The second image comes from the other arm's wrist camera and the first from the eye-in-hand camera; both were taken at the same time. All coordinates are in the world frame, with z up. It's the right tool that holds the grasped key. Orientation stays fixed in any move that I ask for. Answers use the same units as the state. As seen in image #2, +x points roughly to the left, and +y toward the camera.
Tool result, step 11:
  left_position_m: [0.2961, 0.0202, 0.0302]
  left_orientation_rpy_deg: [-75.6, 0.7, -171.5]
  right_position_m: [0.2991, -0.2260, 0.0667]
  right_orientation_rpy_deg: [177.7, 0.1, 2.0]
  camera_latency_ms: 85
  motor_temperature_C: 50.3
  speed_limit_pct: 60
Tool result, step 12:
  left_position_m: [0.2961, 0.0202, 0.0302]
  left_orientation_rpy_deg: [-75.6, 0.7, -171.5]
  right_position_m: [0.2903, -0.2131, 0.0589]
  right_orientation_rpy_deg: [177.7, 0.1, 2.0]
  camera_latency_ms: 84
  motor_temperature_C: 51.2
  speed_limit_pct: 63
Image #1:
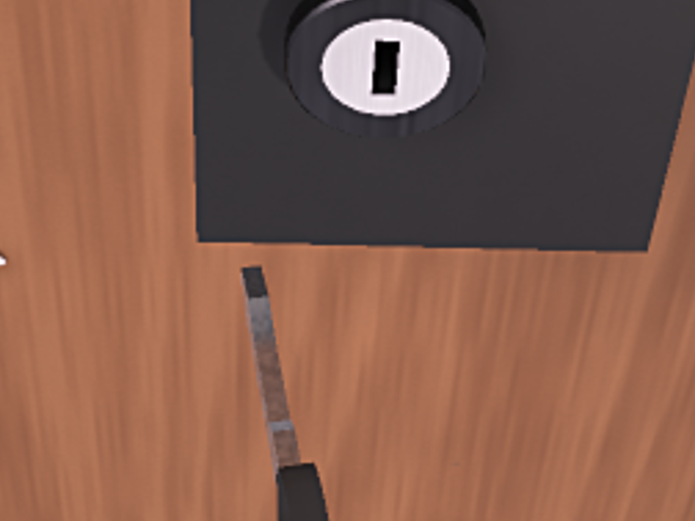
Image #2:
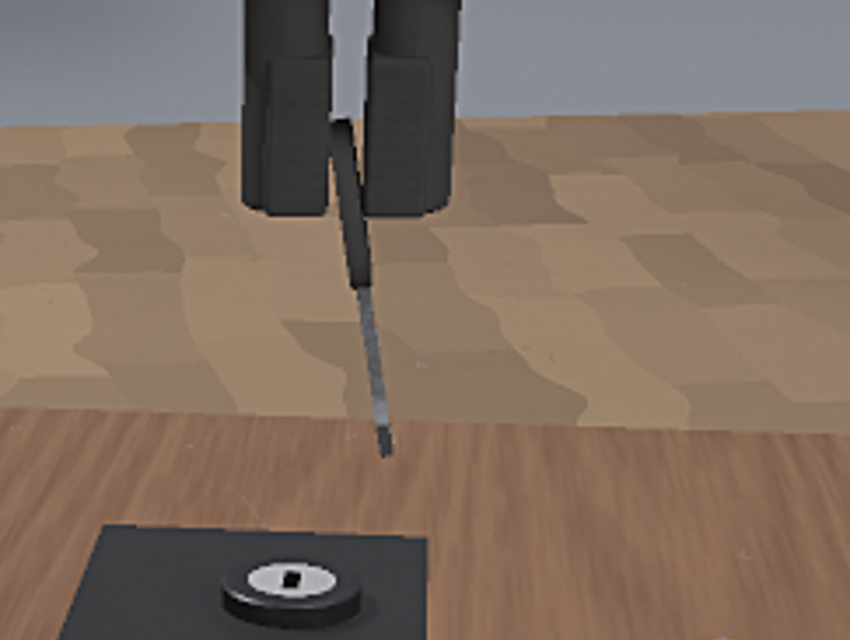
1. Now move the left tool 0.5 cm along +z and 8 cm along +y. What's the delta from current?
[0.0000, 0.0800, 0.0050]

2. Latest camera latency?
84 ms
